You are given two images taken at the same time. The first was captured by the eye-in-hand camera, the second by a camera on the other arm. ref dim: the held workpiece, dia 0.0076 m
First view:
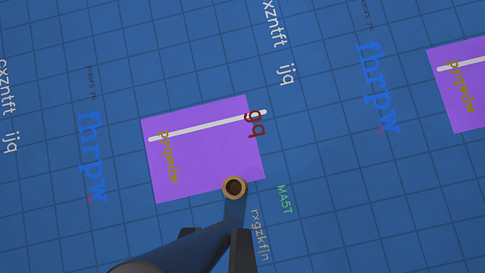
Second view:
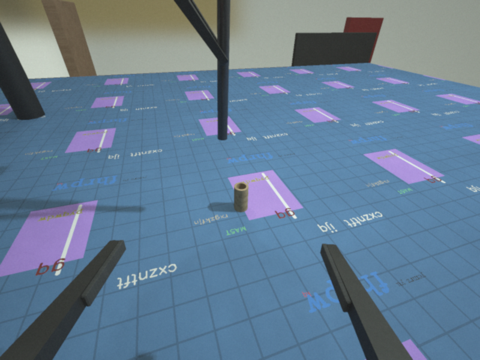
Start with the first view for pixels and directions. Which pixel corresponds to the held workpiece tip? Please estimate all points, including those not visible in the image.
x=233, y=225
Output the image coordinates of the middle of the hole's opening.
x=233, y=187
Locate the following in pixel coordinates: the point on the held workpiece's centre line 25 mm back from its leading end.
x=227, y=230
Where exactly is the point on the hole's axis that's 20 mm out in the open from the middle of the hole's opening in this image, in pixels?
x=229, y=187
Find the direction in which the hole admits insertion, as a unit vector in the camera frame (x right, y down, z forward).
[0.07, 0.15, 0.99]
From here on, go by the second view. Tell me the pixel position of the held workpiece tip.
x=222, y=138
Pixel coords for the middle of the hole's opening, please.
x=241, y=186
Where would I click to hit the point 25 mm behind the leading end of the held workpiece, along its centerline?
x=222, y=105
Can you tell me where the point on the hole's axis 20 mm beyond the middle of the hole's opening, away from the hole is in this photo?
x=241, y=167
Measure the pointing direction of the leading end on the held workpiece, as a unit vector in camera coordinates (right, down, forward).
[-0.05, 0.81, 0.59]
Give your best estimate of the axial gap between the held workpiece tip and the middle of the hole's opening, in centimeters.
5.02
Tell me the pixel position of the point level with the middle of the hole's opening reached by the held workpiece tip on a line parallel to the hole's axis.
x=224, y=190
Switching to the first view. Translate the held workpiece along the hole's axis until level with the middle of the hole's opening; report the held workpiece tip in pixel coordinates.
x=242, y=216
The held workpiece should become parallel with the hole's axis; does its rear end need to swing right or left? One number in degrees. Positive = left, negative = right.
1
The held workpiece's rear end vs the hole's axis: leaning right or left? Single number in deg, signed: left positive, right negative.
-1
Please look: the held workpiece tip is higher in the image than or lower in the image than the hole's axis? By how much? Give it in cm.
1.58 cm lower
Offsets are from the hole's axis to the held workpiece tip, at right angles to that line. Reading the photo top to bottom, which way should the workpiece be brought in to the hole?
Toward the top
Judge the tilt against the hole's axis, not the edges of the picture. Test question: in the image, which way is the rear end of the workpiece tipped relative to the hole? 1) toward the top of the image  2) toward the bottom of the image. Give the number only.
1
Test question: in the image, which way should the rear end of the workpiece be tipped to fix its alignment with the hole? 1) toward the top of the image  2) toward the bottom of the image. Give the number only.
2
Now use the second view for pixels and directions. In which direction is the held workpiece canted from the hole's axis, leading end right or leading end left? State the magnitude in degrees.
2° left
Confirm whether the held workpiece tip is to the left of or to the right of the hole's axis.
Left
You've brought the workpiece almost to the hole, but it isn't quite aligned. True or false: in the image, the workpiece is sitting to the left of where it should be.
True
